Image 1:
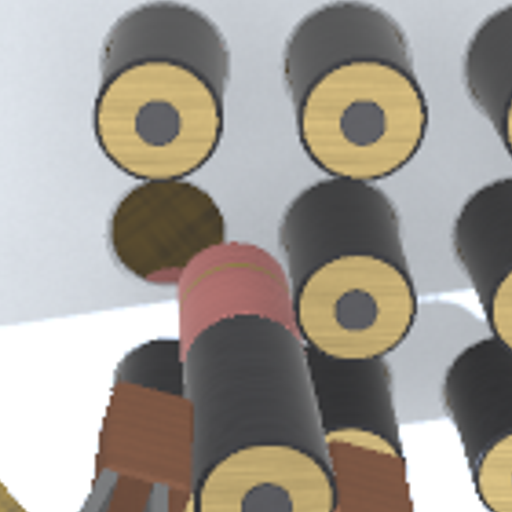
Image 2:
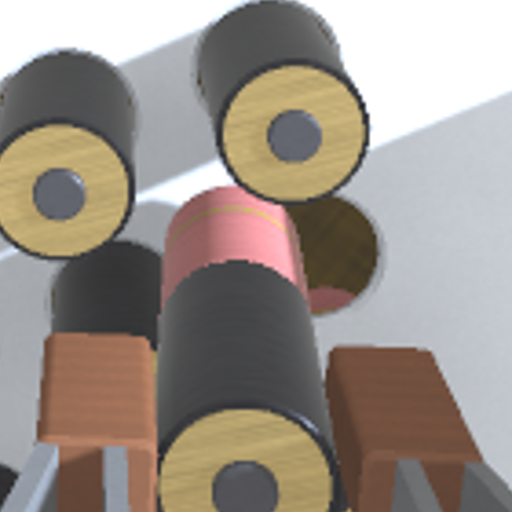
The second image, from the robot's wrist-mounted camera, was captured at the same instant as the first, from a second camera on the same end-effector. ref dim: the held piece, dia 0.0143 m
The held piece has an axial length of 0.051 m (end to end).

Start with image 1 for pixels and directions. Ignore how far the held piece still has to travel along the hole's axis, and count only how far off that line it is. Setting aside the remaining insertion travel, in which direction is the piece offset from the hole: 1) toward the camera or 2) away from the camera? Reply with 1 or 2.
2

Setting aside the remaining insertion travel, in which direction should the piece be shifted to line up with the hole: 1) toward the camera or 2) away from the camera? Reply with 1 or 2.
1

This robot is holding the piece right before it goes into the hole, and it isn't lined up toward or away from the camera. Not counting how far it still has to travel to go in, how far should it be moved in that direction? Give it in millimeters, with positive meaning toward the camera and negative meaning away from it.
+5.4 mm

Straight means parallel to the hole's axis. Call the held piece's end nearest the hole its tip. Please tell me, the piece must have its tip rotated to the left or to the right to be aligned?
To the right.

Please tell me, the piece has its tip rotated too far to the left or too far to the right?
Too far to the left.

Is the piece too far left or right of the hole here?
right

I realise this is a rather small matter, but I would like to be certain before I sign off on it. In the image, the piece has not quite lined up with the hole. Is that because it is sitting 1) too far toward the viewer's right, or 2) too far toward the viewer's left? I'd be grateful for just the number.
1

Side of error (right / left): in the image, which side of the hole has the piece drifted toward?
Right
